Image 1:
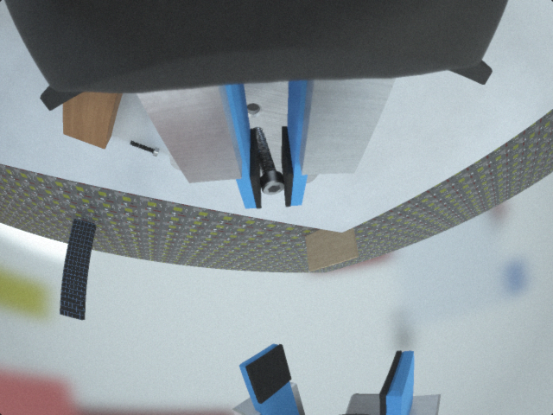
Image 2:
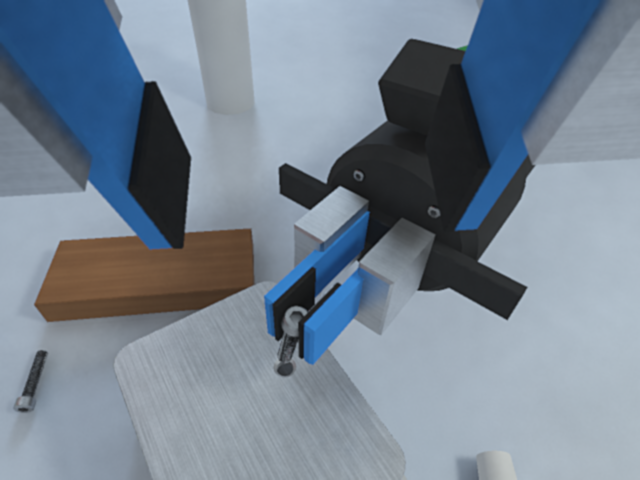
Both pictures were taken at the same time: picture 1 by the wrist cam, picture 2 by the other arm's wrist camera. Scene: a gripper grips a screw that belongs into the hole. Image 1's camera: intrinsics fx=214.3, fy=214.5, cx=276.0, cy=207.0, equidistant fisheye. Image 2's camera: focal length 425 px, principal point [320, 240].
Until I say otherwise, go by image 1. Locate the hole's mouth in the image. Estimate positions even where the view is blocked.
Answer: [252, 110]
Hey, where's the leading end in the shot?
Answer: [257, 131]
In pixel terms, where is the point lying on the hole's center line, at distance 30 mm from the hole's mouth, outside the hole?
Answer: [252, 154]
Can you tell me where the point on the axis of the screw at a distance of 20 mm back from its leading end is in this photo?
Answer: [266, 162]
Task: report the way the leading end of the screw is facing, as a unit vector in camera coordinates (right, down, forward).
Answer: [-0.25, -0.86, 0.45]
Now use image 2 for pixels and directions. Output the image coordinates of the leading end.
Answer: [284, 356]
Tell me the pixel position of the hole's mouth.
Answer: [284, 366]
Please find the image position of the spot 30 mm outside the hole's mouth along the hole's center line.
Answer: [282, 328]
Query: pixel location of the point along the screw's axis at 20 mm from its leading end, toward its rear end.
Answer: [291, 334]
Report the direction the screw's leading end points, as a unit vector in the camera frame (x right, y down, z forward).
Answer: [-0.19, 0.61, 0.77]
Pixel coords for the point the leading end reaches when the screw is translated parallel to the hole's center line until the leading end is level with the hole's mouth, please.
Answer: [285, 372]
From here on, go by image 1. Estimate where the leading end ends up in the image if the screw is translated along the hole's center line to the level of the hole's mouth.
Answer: [256, 112]
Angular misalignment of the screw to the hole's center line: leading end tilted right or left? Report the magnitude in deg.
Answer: 11 deg left
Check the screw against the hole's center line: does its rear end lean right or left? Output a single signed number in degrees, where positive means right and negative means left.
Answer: 11
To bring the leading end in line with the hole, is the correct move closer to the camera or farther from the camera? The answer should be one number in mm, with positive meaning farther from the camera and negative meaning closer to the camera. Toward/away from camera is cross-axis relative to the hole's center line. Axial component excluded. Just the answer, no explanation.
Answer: -2
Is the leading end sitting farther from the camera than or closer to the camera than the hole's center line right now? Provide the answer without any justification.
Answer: farther
